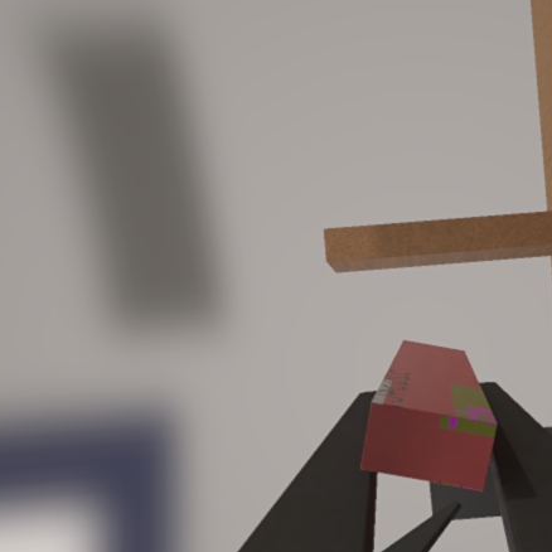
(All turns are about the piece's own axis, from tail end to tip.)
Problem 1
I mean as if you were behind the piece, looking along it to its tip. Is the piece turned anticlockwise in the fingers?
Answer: No
